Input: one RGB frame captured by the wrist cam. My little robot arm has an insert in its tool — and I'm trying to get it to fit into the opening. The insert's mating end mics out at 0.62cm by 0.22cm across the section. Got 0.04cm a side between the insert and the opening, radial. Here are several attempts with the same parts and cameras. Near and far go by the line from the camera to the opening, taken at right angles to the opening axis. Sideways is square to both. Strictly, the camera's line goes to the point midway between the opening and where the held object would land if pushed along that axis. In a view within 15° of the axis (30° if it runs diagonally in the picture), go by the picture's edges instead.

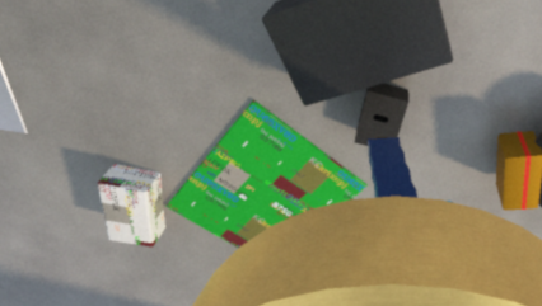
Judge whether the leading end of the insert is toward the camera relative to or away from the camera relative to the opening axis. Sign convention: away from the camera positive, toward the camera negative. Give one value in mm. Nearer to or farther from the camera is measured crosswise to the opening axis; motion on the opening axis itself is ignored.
1.4
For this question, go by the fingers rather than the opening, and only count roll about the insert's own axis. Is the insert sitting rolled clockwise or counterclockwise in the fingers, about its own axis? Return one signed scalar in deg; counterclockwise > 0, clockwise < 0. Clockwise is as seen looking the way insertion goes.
0
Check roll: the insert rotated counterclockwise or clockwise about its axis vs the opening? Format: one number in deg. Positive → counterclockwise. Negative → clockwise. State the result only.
16
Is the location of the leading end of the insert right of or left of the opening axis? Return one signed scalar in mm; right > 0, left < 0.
1.1
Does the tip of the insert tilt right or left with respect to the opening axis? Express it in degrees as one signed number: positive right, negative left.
-7
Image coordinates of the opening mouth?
[380, 118]
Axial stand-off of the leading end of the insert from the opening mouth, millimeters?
15.5 mm

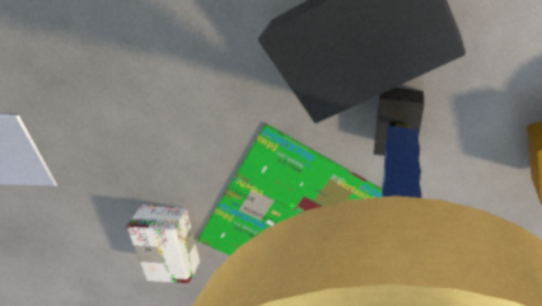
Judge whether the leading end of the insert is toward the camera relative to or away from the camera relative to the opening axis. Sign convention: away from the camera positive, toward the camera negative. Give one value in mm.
-0.7
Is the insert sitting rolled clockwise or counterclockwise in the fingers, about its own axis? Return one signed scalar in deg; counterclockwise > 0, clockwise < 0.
-7
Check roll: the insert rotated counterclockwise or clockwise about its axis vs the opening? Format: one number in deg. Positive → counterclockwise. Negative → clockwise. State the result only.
0
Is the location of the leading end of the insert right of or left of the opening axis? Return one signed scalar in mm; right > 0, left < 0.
2.1
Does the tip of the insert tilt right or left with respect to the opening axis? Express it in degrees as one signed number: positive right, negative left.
0
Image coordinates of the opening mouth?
[397, 125]
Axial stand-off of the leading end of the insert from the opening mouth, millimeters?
1.5 mm

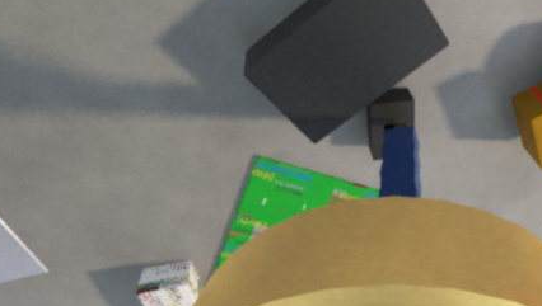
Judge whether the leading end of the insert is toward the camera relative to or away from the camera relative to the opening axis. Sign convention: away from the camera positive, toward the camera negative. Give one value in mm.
-0.5
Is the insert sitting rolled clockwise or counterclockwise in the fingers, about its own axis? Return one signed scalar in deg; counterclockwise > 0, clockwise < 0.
13
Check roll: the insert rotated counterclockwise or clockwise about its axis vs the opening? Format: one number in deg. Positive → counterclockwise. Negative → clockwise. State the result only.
13
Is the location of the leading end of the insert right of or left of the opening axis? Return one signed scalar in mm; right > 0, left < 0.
3.8
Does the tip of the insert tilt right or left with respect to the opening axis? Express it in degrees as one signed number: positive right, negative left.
12
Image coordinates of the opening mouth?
[391, 127]
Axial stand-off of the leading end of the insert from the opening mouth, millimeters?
3.2 mm

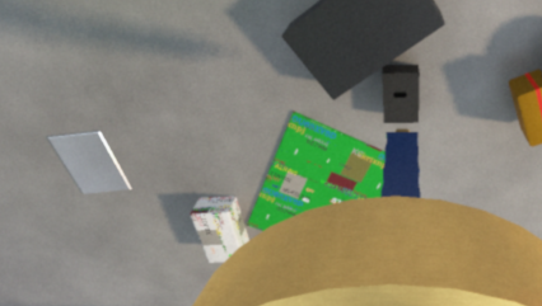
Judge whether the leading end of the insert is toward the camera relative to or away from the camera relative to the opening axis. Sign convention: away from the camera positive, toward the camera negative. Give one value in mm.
-3.5
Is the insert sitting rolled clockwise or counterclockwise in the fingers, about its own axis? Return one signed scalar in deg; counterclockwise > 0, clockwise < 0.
0
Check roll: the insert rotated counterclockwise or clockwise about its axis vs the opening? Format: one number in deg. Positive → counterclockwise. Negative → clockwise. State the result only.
0
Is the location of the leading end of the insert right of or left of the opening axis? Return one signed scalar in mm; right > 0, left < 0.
0.2
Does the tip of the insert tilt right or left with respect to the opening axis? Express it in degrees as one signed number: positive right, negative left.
2
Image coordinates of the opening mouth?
[400, 94]
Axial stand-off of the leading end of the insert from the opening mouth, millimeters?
47.9 mm

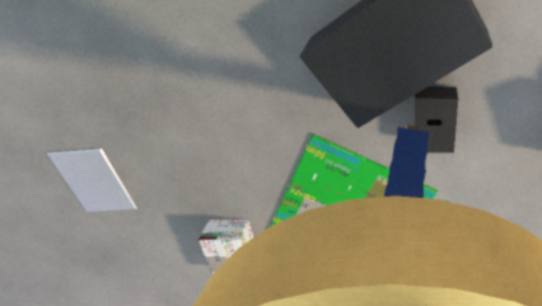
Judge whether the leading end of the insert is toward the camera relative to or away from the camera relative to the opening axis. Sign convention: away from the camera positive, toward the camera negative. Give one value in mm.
-3.5
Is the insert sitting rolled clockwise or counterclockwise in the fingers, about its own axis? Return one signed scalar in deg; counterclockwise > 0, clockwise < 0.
-8
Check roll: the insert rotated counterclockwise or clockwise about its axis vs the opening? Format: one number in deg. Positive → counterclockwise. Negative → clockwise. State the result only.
-8
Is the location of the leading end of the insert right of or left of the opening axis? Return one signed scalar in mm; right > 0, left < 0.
-8.9
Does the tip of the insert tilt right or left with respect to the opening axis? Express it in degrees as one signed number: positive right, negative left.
3
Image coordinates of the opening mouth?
[434, 122]
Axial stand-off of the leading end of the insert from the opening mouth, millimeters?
11.2 mm

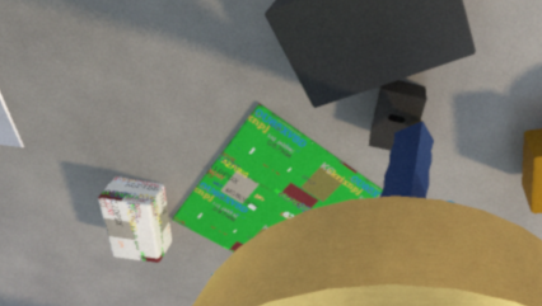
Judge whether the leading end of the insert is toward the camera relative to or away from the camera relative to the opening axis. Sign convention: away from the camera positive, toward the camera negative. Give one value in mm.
1.8
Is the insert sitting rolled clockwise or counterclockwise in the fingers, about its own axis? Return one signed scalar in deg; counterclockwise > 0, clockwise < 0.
29
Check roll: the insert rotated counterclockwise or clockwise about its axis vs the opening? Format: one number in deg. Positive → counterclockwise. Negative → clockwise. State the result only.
43
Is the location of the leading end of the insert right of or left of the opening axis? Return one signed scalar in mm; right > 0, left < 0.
8.2
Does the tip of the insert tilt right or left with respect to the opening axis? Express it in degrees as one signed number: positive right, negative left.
6
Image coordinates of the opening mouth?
[396, 118]
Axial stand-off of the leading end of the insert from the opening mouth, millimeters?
0.9 mm

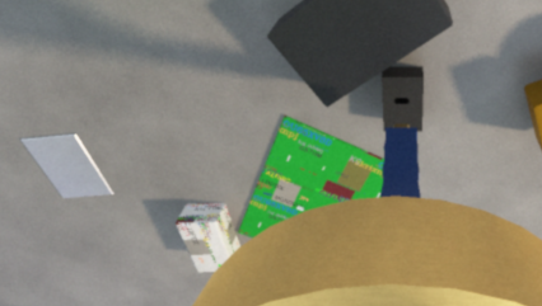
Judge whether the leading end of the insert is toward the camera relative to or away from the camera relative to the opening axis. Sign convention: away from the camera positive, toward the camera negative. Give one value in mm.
0.0
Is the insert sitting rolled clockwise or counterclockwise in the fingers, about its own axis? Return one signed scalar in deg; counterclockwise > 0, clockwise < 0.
0
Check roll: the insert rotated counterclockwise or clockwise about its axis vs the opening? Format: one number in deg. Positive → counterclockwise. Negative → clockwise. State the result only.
0
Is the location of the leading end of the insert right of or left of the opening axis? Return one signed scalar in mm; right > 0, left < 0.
0.0
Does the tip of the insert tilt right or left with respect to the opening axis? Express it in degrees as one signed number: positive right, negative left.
0
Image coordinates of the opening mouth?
[401, 101]
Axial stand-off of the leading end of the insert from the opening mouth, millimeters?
23.0 mm

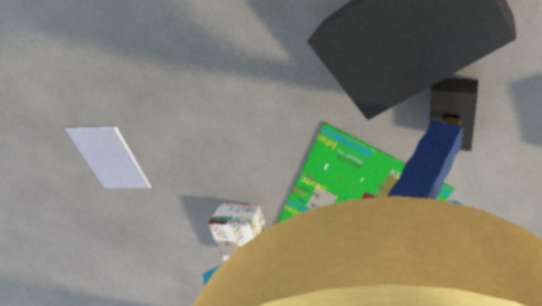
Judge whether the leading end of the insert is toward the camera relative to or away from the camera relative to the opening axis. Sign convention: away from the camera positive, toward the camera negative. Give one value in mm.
-0.3
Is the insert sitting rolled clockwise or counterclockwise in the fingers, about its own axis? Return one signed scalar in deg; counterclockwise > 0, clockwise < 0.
1
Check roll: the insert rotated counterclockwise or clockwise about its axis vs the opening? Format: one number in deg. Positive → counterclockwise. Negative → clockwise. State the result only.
0
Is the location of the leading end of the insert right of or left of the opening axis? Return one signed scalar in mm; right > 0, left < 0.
1.2
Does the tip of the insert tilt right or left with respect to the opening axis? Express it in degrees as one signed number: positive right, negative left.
13
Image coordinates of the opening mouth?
[450, 117]
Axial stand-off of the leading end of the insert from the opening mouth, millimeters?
2.5 mm
